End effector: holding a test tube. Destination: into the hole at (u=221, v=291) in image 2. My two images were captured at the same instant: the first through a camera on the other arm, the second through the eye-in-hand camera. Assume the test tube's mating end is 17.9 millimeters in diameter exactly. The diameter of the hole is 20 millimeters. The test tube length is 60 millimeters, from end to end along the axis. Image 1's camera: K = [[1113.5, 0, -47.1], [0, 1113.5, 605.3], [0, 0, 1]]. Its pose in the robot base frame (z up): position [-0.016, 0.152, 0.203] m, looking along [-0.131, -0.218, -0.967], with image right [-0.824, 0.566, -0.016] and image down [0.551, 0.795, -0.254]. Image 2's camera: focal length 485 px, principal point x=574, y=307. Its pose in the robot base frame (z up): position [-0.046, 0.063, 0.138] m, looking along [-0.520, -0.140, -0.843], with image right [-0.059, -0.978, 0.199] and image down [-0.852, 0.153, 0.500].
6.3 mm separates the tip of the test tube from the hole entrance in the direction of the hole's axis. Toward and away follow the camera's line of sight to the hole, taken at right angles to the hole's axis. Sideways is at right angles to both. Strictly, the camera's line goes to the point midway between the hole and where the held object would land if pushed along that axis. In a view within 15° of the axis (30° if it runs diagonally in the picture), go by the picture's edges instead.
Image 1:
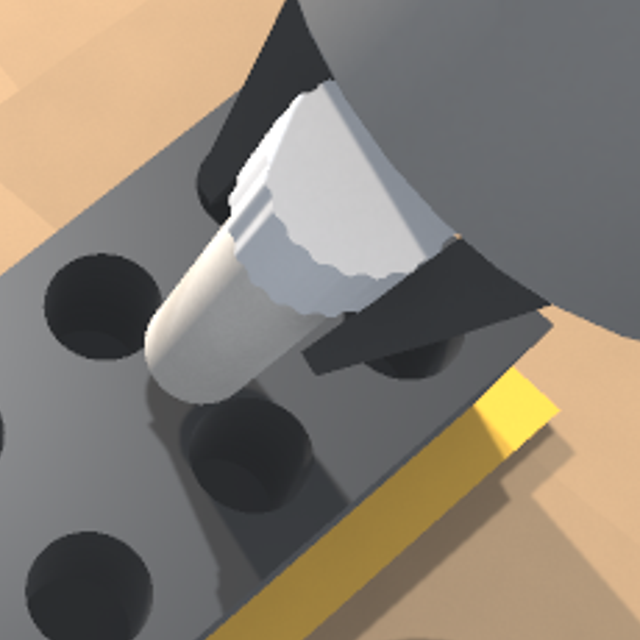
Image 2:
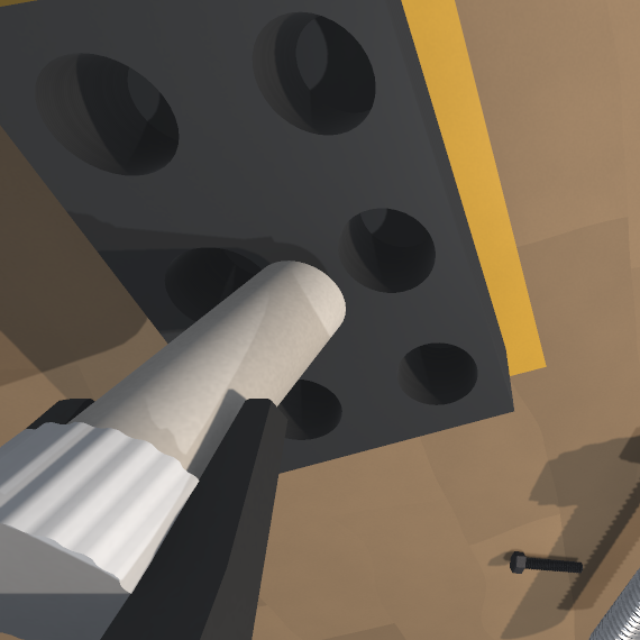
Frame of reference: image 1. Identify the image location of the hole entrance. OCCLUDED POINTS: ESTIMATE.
x=251, y=454

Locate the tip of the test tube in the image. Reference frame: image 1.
x=198, y=350

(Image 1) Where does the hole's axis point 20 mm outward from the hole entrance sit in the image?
x=285, y=401

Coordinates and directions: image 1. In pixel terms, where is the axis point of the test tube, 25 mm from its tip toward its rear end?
x=253, y=294

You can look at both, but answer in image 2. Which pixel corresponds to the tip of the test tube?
x=303, y=298

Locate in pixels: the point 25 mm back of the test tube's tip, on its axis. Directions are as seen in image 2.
x=228, y=373

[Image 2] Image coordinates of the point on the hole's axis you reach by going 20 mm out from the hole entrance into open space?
x=174, y=344

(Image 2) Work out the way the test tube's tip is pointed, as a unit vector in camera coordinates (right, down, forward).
[0.00, -0.51, 0.86]

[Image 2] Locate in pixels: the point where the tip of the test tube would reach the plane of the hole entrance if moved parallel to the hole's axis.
x=311, y=284

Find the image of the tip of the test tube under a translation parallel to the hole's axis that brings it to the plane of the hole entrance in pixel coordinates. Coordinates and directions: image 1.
x=190, y=369
